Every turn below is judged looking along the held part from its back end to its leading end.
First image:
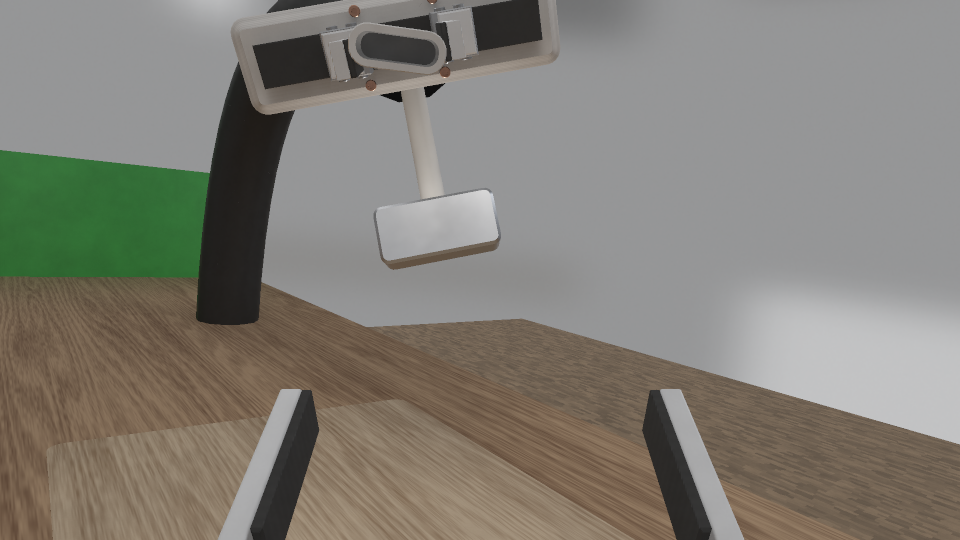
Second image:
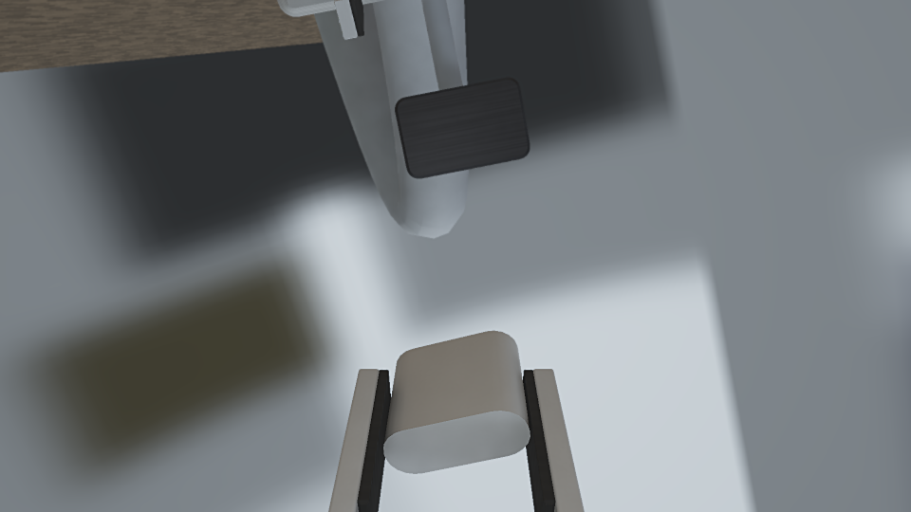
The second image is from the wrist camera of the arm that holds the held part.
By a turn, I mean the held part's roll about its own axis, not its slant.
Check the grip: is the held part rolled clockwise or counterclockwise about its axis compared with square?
Counterclockwise

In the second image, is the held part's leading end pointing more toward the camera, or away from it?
Away

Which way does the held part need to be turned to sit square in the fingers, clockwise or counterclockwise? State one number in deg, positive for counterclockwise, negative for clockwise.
-17
